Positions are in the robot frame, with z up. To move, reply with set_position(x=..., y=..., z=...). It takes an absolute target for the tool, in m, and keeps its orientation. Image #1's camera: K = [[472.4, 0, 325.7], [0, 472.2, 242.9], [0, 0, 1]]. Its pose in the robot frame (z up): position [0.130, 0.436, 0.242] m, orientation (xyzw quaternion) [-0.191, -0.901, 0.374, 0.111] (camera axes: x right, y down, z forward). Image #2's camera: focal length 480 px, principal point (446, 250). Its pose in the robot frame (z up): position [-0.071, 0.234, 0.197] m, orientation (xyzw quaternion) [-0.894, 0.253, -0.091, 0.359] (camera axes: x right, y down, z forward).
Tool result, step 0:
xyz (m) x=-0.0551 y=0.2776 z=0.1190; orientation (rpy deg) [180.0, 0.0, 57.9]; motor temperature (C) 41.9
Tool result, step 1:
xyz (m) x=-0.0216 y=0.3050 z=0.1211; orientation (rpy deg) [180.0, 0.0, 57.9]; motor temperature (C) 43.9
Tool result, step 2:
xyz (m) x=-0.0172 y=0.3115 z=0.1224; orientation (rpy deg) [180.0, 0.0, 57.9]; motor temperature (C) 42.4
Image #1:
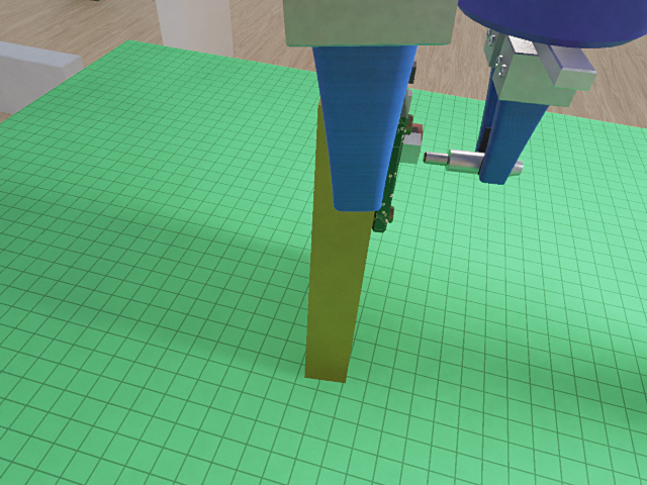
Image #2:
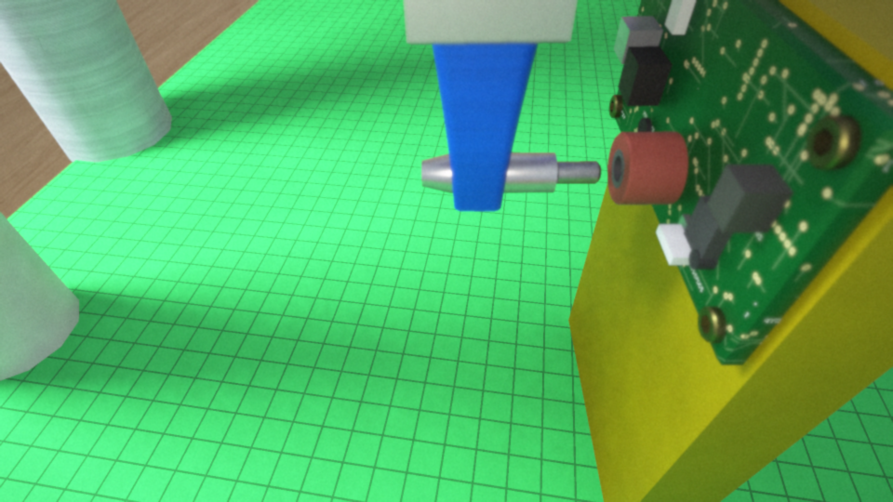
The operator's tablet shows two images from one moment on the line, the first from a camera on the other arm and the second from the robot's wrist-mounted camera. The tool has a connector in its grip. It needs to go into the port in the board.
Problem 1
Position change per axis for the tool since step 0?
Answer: x=0.0379 y=0.0339 z=0.0034
